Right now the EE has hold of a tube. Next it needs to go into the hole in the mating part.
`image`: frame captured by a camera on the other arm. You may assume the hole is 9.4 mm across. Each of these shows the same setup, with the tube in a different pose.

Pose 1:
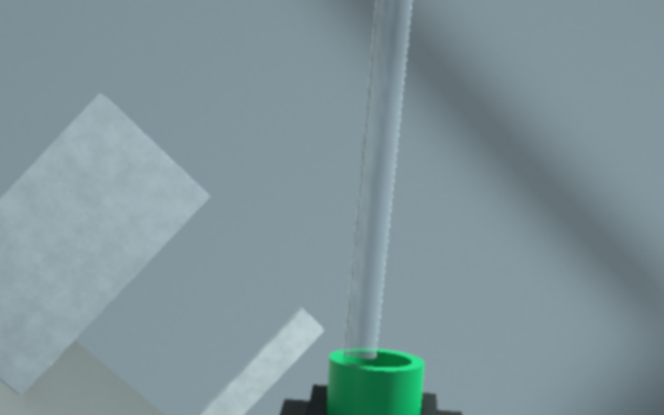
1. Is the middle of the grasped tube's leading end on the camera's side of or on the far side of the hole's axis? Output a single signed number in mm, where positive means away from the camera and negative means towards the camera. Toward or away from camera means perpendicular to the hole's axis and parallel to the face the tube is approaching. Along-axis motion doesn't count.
-5
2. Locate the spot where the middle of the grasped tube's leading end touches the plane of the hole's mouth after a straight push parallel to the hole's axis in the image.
(358, 366)

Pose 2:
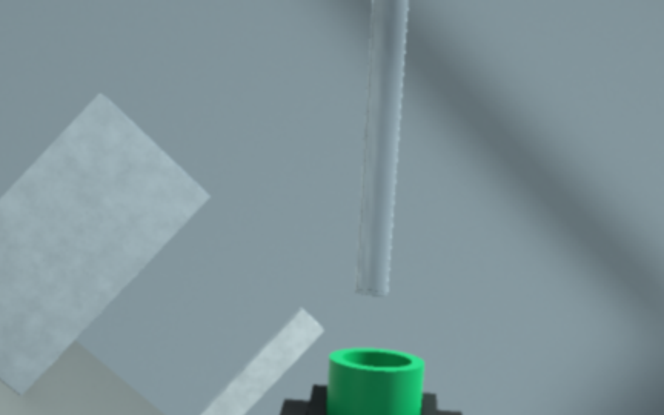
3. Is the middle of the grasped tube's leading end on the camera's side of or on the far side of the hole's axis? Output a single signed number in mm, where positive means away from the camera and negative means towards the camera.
-1
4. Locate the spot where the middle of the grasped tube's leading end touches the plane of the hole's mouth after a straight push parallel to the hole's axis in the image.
(366, 359)

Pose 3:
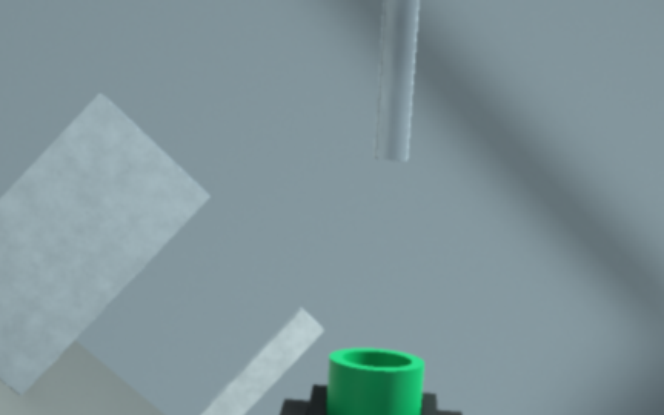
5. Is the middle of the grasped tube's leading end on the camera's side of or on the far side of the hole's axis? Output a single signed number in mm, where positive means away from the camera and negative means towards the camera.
0
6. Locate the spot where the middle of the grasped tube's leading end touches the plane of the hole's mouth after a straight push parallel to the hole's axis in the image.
(377, 359)
